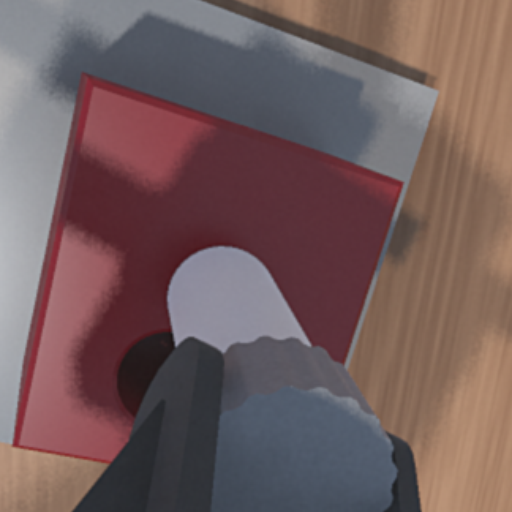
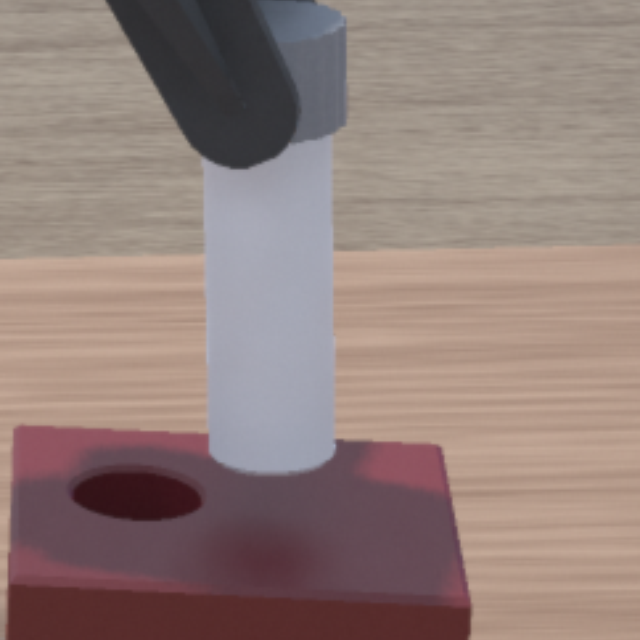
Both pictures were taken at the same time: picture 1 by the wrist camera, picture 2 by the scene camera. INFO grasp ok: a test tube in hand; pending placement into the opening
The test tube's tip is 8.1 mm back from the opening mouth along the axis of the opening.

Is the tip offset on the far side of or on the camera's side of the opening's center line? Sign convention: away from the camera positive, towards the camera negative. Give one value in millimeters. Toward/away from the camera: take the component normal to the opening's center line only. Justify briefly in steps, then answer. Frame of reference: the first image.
The first image: tip at [221, 298], opening at [169, 382]
The second image: tip at [271, 455], opening at [137, 492]
Let g be the gap along the axis, d the offset away from the first image's camera, and s the offset to the right in the first image
s ≈ 14.1 mm
In the first image it looks -10.7 mm out along the axis: 0.34 g + 0.93 d - 0.12 s = -10.7
In the second image it looks 6.4 mm out along the axis: 0.91 g - 0.26 d - 0.31 s = 6.4
Solving: g = 8.2 mm, d = -12.7 mm
Final answer: -12.7
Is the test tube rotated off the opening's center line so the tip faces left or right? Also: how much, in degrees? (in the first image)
right, 4°
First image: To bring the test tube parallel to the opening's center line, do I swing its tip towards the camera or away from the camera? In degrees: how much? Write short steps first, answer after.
Tip at [221, 298]
50 mm back along its center line: [269, 426]
If it were straight, that would be at [290, 403]
The difference has a component of 12.4 px away from the camera
At about 7.87 px/mm, that's 12.4 / 7.87 = 1.6 mm
Its rear end leans asin(1.6 / 50) = 2° that way, so its tip points towards the camera
Final answer: away, 2°
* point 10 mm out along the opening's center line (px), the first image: [176, 402]
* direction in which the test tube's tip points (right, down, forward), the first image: [-0.23, -0.45, 0.86]
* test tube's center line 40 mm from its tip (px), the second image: [267, 189]
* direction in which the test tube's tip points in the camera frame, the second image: [0.07, 0.96, 0.28]
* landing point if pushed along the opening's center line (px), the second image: [269, 507]
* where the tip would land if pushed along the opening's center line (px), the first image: [214, 287]
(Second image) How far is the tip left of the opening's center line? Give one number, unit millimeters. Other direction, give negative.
-18.8
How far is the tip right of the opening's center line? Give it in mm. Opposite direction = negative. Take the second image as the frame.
18.8
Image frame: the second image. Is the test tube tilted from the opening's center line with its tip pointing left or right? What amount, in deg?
right, 4°
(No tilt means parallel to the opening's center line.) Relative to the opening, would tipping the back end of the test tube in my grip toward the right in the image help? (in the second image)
Yes
